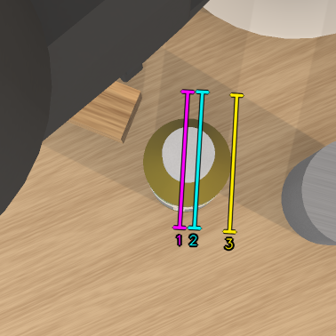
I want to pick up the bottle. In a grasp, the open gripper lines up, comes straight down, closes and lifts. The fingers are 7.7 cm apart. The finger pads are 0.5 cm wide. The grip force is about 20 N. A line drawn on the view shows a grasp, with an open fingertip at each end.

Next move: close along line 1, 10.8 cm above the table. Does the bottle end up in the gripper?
Yes
